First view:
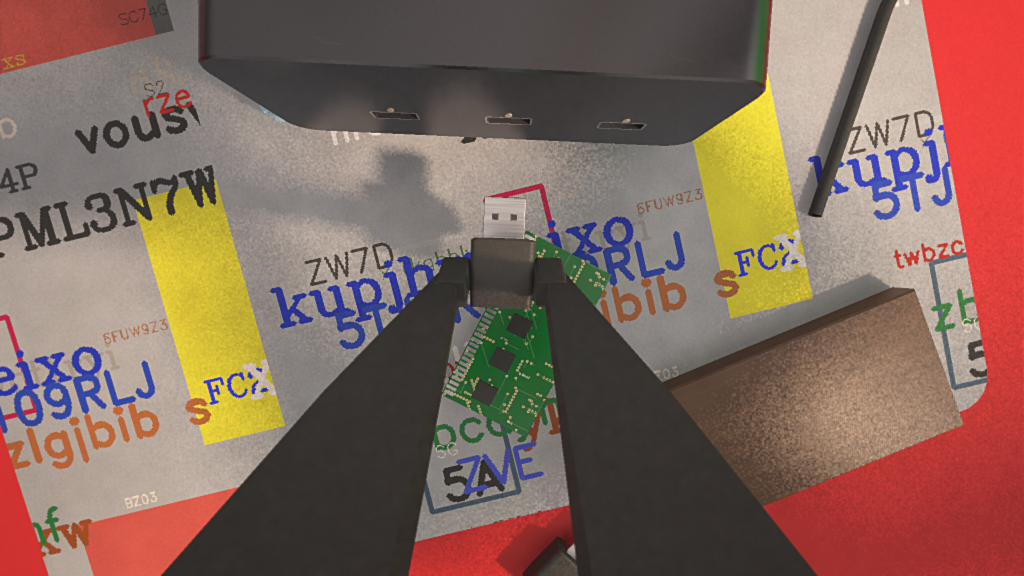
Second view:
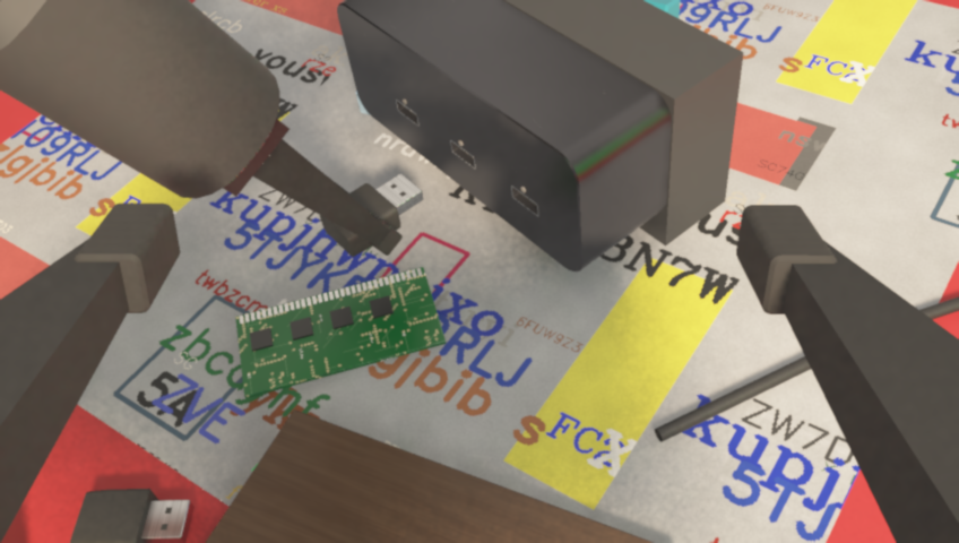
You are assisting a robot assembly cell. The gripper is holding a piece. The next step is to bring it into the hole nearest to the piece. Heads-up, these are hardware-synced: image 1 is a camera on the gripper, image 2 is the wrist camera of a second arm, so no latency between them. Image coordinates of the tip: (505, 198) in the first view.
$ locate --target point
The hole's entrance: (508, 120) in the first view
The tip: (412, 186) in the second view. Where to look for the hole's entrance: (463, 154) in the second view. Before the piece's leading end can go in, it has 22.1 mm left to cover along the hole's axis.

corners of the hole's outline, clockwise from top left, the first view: (486, 116), (530, 118), (529, 124), (487, 122)
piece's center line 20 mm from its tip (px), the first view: (502, 266)
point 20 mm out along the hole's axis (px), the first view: (505, 190)
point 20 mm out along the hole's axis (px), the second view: (417, 183)
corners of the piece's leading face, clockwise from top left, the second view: (401, 173), (422, 190), (424, 199), (403, 182)
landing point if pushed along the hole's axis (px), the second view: (463, 154)
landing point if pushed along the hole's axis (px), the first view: (508, 120)

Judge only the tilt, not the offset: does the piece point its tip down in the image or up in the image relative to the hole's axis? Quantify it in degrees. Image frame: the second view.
0°
